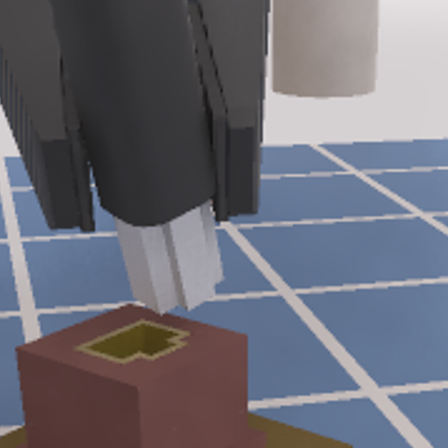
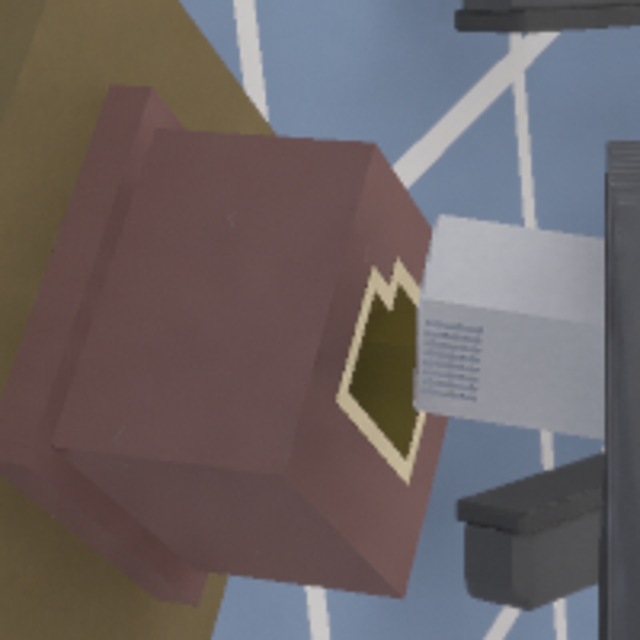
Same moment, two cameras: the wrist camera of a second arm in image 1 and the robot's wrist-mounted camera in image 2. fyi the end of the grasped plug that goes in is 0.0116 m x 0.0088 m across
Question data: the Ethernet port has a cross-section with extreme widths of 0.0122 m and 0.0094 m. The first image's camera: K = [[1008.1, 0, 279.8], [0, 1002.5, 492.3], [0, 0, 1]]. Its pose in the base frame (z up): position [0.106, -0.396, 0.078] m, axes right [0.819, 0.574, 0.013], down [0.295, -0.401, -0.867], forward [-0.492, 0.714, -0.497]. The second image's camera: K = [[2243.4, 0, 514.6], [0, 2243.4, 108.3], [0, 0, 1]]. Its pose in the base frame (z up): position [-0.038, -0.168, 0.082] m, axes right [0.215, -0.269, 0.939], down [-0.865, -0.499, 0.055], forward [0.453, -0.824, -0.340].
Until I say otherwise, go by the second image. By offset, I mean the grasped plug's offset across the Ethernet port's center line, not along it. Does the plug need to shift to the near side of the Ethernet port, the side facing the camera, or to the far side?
far
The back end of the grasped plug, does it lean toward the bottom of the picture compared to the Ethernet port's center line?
Yes
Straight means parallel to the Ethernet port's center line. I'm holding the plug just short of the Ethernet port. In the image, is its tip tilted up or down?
Up
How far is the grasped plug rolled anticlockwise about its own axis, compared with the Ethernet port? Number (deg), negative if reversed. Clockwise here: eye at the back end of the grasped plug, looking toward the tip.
-14.8
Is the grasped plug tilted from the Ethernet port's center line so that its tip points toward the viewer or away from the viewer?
Toward
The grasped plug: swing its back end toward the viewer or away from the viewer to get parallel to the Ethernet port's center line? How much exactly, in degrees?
Toward, 17.4°
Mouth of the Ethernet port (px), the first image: (133, 341)
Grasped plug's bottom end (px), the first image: (179, 289)
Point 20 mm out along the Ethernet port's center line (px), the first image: (124, 198)
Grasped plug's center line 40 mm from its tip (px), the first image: (118, 5)
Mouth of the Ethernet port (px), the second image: (390, 377)
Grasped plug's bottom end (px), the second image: (424, 313)
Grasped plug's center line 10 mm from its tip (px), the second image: (583, 337)
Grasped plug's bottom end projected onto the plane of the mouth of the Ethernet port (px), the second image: (347, 306)
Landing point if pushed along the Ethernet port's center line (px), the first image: (180, 324)
